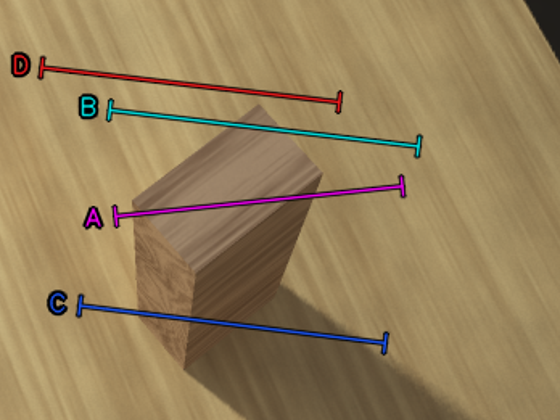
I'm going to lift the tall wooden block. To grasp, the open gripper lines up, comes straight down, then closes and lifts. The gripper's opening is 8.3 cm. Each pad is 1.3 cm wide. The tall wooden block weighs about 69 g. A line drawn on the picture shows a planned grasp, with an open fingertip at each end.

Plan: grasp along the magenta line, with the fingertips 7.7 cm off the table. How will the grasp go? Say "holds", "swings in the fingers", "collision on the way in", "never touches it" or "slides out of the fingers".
slides out of the fingers
